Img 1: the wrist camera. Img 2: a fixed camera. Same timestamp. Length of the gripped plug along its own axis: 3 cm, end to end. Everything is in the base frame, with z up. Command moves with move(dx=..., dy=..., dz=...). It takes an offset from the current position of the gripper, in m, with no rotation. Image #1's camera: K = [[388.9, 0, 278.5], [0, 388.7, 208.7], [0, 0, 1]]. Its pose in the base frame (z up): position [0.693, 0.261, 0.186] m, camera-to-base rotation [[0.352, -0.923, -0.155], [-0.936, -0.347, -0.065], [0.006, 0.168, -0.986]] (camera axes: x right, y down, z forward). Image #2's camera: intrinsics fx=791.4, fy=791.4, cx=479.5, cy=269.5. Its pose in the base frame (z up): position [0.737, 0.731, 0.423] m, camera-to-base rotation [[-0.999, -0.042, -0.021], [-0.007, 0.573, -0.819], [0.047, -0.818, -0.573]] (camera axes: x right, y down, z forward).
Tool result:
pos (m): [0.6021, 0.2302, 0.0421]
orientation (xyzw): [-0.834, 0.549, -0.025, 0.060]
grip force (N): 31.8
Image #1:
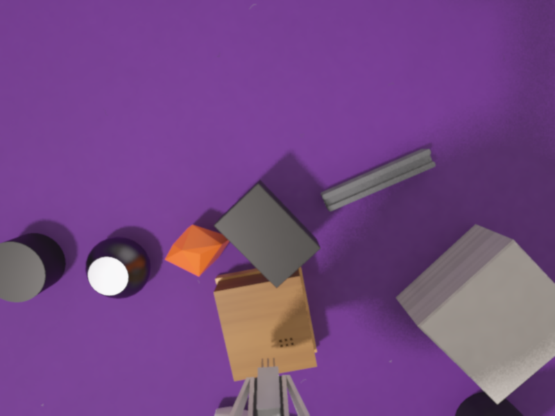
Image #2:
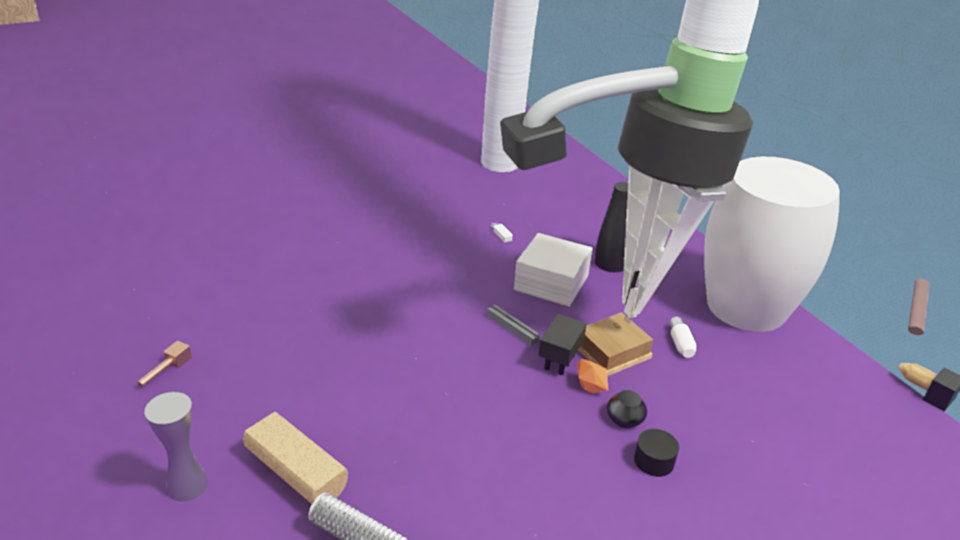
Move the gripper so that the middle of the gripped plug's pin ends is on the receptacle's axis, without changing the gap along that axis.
move(dx=0.0064, dy=-0.0064, dz=0.0000)

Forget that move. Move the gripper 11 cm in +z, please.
move(dx=0.0000, dy=0.0000, dz=0.1100)
